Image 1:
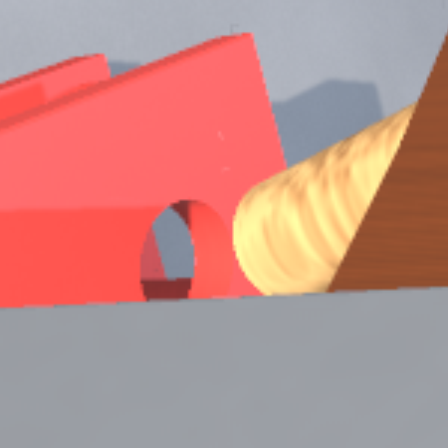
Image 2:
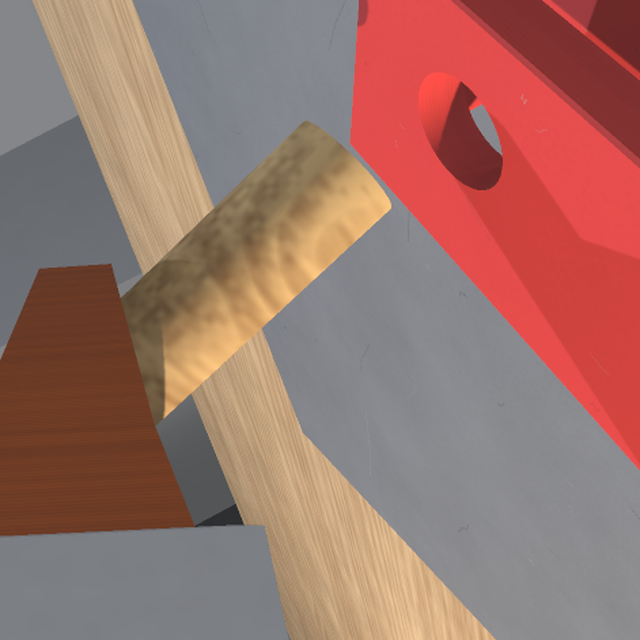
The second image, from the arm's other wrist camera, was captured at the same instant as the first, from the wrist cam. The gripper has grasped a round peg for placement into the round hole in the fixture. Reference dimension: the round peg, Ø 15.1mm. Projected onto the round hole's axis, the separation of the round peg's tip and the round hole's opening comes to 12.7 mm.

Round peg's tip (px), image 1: (288, 239)
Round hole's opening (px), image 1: (188, 264)
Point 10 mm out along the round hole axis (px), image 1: (251, 262)
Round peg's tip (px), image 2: (346, 165)
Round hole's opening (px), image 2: (458, 132)
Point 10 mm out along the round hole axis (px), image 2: (385, 170)
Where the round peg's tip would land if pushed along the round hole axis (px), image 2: (436, 117)
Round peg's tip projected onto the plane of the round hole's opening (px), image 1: (208, 242)

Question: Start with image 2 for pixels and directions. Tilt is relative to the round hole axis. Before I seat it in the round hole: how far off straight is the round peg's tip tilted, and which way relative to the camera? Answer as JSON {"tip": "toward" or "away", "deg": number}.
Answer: {"tip": "toward", "deg": 11}

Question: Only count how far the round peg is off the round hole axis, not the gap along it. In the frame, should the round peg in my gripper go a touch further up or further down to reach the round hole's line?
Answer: down

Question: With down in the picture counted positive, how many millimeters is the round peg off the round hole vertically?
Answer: -2.8 mm

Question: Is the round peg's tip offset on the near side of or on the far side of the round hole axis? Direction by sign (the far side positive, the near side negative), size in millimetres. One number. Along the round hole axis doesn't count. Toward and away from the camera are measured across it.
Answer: 3.0

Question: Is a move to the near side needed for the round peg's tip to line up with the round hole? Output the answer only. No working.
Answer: Yes

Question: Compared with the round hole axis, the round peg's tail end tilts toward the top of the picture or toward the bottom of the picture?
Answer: Down

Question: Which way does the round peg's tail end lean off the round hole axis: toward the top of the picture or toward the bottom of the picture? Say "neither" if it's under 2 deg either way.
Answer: Down

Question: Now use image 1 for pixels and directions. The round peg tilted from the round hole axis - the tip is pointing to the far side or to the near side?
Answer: Far side

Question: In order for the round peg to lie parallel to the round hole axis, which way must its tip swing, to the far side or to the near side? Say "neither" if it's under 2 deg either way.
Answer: Near side
